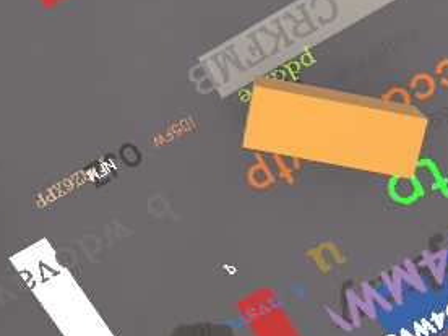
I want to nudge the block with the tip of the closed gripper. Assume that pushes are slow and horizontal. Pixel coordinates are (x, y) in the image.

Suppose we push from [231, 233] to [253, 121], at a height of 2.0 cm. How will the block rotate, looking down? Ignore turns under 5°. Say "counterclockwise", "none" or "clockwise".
clockwise
